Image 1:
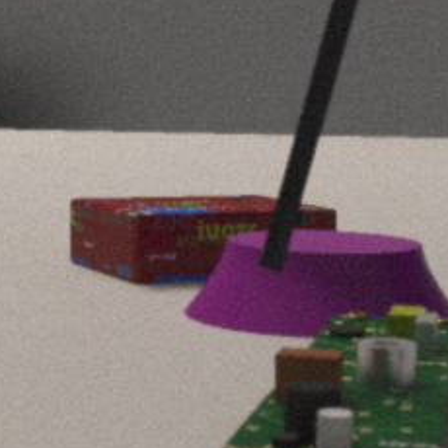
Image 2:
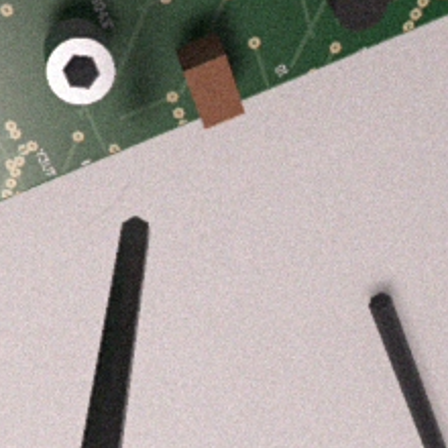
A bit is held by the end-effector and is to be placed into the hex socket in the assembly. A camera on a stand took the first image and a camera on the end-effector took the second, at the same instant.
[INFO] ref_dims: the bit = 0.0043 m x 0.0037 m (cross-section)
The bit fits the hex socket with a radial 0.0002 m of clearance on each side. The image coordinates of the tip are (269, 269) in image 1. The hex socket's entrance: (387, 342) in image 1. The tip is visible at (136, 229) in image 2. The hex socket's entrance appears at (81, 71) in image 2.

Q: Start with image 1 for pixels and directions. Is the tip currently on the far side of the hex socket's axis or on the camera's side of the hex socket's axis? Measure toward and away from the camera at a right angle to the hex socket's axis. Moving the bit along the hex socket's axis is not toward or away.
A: Far side
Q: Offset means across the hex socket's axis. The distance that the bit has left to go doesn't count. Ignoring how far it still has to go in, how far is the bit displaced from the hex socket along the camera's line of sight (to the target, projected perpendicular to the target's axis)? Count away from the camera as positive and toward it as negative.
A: +4 mm
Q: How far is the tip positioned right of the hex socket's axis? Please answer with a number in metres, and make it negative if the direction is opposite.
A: -0.018
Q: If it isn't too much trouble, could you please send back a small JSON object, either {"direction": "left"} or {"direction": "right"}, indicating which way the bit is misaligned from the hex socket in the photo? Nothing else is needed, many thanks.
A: {"direction": "left"}
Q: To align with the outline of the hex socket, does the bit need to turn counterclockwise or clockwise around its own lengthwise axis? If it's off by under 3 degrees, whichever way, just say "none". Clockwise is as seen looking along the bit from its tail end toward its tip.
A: Counterclockwise
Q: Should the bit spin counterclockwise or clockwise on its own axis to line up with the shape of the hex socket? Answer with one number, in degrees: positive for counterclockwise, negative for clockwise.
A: +19
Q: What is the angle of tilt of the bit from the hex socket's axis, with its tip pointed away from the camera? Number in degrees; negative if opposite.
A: -5
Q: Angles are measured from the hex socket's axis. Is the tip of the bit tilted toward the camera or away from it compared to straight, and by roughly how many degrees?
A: Toward the camera, 5°
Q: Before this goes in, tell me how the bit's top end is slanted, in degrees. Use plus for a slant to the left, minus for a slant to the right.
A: -14°
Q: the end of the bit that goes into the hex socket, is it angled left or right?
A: left
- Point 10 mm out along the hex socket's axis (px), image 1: (389, 277)
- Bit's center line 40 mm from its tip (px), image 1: (341, 14)
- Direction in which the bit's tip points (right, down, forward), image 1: [-0.28, 0.96, 0.10]
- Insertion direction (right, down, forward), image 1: [-0.03, 0.98, 0.19]
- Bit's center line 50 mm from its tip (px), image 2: (105, 422)
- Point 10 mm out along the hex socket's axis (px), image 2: (89, 108)
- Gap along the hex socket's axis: 0.010 m
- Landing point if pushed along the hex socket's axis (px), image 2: (126, 190)
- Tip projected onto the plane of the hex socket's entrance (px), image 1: (268, 334)
